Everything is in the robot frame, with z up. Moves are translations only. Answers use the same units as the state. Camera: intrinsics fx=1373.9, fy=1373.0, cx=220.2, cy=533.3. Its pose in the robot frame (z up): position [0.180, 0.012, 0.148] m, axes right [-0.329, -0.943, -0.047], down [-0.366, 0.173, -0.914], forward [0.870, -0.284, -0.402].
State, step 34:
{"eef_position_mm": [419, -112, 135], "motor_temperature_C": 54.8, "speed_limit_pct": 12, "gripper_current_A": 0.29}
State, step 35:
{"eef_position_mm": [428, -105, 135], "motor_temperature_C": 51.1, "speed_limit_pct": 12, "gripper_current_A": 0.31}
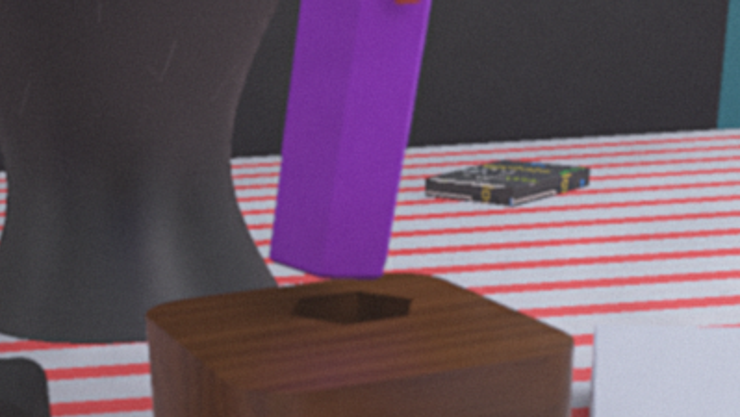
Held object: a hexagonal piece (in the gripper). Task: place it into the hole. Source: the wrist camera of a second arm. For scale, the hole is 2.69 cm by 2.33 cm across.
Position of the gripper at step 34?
[419, -112, 135]

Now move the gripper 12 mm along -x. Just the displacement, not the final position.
[-12, 0, 0]
